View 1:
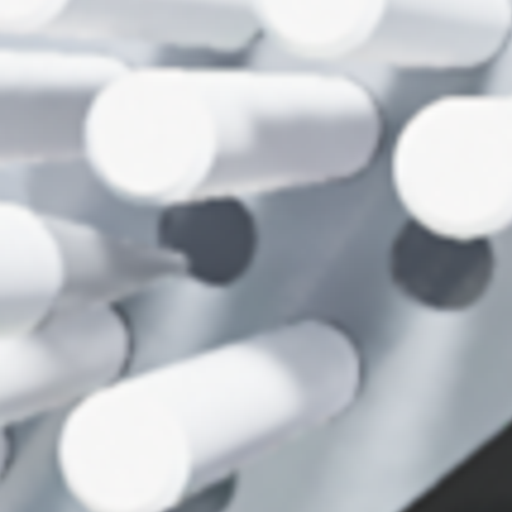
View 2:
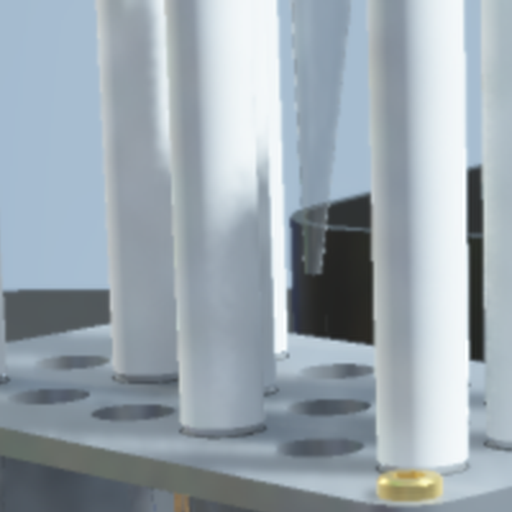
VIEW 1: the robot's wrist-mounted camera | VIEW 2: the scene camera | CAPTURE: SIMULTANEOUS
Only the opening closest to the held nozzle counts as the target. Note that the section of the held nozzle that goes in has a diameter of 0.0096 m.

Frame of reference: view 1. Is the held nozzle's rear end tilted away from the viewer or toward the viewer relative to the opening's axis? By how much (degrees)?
3° toward
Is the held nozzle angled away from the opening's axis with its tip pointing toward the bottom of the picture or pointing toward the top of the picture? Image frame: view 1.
down
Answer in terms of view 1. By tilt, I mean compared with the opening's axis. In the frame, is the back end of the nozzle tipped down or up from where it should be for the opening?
up
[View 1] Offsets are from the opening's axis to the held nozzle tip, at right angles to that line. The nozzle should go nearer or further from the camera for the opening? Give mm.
Further, 1.9 mm.
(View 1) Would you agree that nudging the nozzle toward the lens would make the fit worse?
Yes
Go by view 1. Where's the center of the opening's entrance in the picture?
[207, 237]
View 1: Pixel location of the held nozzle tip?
[178, 264]
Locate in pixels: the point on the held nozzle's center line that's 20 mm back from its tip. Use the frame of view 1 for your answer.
[113, 267]
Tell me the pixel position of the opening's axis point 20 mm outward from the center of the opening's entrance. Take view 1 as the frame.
[142, 250]
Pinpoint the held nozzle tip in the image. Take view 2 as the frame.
[312, 273]
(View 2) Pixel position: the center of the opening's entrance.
[328, 407]
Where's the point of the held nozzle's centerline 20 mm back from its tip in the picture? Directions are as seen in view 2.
[318, 100]
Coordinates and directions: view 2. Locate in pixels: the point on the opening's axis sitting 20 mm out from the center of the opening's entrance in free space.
[323, 239]
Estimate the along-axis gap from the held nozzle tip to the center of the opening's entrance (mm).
16.5
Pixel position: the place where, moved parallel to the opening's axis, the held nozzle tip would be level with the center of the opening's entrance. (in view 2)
[316, 411]
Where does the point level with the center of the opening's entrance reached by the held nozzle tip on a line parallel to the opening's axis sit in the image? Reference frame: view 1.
[229, 253]
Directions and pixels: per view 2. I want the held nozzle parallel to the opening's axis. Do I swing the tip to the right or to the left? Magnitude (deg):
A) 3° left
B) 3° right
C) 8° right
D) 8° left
B
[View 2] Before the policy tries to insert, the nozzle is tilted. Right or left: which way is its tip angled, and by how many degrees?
Left, 3 degrees
